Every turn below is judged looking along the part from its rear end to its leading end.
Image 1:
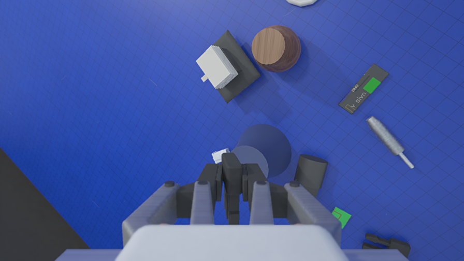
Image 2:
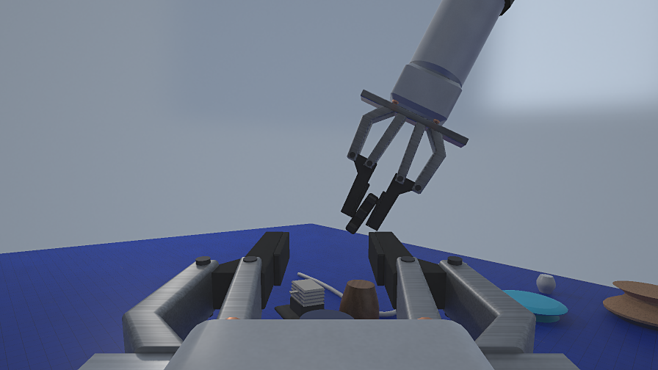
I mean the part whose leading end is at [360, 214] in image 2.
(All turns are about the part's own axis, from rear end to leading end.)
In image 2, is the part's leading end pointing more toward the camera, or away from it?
Toward
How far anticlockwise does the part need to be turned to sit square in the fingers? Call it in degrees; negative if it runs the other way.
-7
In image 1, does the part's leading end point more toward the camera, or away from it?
Away
